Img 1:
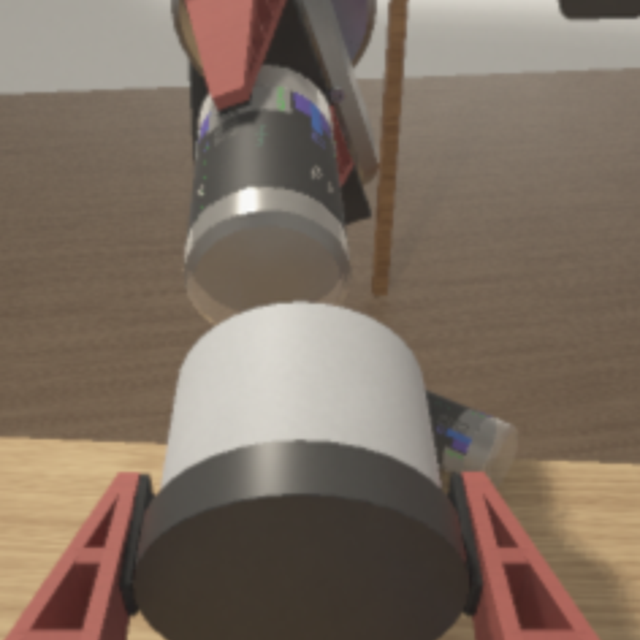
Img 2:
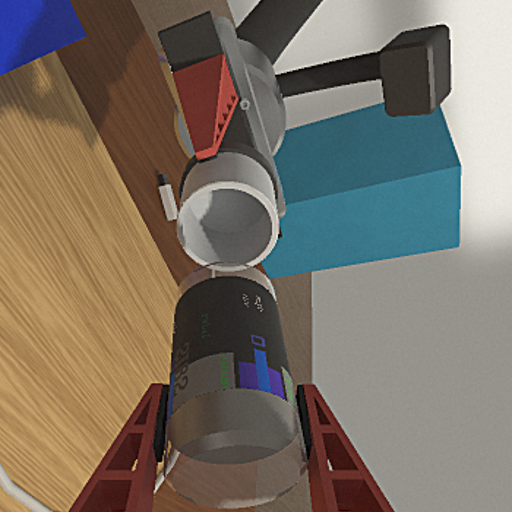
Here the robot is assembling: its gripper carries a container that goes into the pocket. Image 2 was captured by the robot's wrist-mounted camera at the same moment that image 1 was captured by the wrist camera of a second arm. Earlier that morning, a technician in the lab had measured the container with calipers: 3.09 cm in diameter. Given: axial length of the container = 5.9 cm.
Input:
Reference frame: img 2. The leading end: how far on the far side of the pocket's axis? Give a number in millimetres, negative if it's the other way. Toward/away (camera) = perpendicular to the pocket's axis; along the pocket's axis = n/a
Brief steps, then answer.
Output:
Img 2: leading end at (225, 297), pocket at (227, 230)
Img 1: leading end at (267, 286), pocket at (300, 396)
Let g be the gap along the axis, d the offset away from img 2's camera, and s the offset to the right in img 2
s ≈ 0.0 mm
In img 2 it looks 20.9 mm out along the axis: 0.51 g + 0.86 d = 20.9
In img 1 it looks 20.1 mm out along the axis: 0.71 g - 0.26 d + 0.65 s = 20.1
Solving: g = 30.6 mm, d = 6.2 mm
Answer: 6.2
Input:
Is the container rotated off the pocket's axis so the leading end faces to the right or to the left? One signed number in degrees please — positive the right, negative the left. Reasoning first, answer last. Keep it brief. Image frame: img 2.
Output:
Leading end at (225, 297)
50 mm back along its center line: (234, 440)
If it were straight, that would be at (221, 438)
The difference has a component of 13.2 px to the right
At about 4.42 px/mm, that's 13.2 / 4.42 = 3.0 mm
Its rear end leans asin(3.0 / 50) = 3° that way, so its leading end points to the left
Answer: -3
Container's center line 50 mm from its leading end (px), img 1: (265, 144)
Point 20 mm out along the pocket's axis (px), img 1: (300, 312)
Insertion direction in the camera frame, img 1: [0.00, 0.65, -0.76]
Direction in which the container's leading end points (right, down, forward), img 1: [0.03, 0.69, -0.73]
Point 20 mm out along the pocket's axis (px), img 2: (226, 262)
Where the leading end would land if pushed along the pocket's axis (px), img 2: (227, 245)
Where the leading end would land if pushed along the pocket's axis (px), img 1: (261, 406)
